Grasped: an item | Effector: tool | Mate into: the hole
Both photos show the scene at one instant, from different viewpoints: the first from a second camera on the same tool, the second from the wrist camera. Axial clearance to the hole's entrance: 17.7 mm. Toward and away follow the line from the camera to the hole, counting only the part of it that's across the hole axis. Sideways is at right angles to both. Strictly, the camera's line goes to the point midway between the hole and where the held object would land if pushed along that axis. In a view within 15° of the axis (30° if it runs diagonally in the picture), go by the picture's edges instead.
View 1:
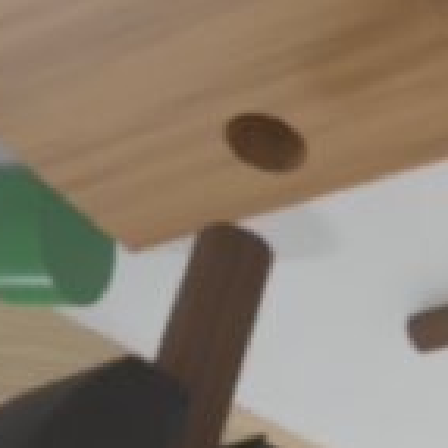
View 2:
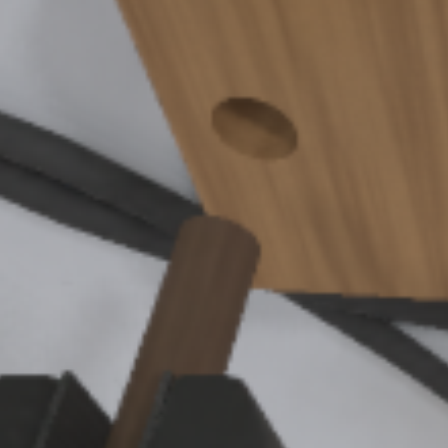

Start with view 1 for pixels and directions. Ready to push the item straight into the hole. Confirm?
Yes. It's lined up and straight, so slide it straight in.
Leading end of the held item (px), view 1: [235, 248]
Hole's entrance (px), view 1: [266, 143]
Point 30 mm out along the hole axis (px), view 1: [206, 333]
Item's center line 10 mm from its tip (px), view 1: [214, 315]
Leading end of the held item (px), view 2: [221, 241]
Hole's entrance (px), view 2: [254, 129]
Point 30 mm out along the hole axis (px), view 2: [192, 326]
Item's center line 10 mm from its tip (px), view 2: [198, 311]
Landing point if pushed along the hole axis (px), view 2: [255, 132]
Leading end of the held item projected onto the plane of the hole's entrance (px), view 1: [269, 143]
